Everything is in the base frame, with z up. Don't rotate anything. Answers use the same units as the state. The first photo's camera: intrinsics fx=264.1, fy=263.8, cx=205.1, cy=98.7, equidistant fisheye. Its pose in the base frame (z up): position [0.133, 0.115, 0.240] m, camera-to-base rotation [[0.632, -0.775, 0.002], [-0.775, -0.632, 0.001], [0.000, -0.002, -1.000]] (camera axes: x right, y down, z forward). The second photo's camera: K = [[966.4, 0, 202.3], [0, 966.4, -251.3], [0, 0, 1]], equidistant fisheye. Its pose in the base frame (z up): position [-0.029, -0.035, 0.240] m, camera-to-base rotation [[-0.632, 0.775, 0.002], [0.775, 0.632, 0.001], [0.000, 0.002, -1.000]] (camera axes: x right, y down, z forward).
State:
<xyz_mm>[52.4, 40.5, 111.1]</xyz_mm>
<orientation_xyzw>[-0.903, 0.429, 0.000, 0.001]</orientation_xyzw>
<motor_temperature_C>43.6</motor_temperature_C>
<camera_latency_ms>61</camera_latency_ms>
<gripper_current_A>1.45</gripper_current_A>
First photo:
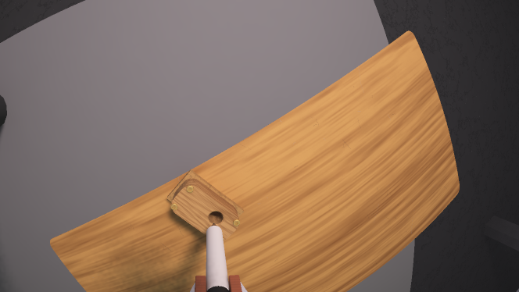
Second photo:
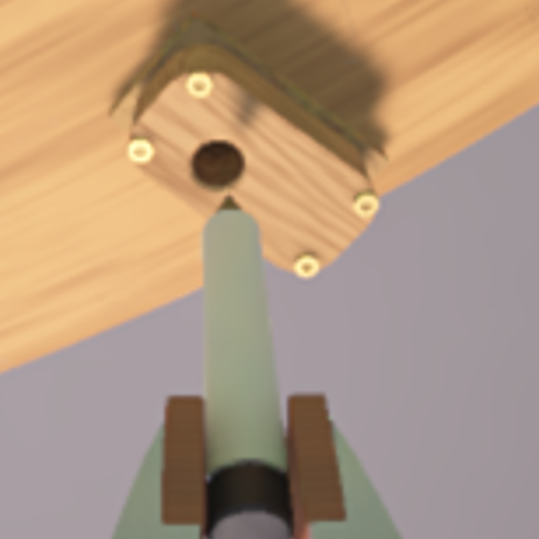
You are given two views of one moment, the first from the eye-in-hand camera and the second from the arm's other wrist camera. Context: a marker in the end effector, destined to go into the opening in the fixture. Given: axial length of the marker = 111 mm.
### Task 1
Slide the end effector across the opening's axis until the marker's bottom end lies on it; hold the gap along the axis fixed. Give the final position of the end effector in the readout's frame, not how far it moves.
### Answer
[52.6, 37.6, 111.1]
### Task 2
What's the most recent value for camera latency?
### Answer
61 ms
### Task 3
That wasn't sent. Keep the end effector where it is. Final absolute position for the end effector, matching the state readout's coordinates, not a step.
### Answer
[52.4, 40.5, 111.1]
